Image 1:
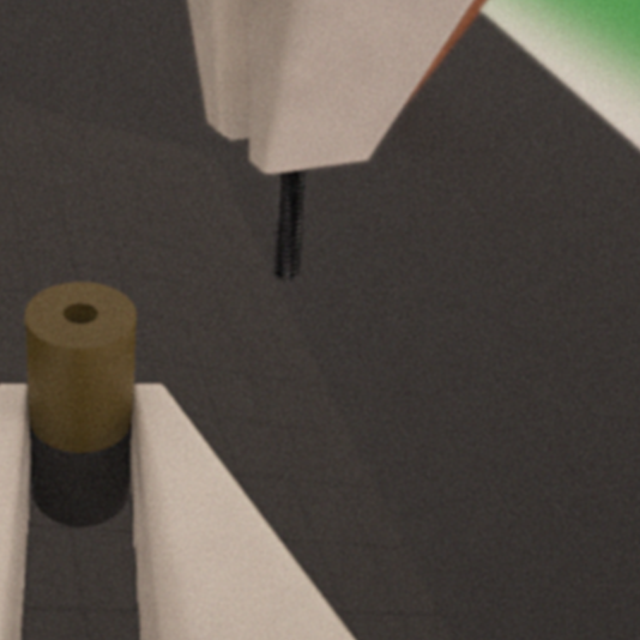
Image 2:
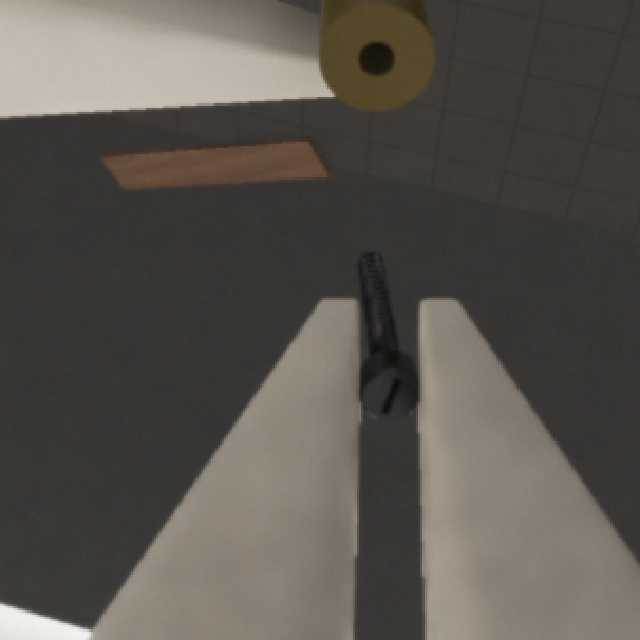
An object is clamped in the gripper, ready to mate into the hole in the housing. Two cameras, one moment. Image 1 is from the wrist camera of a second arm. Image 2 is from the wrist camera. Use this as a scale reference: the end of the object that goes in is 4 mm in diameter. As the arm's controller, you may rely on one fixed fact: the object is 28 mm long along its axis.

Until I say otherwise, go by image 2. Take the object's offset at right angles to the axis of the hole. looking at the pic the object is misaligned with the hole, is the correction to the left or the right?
to the right
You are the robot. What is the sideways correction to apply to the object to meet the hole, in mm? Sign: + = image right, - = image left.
+2.6 mm
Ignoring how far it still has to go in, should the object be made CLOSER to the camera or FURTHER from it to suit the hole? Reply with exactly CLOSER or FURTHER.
CLOSER
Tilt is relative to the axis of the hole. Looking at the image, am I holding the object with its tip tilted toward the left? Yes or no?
Yes
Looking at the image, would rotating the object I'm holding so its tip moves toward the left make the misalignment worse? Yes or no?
Yes
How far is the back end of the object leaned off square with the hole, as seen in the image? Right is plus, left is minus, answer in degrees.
3°
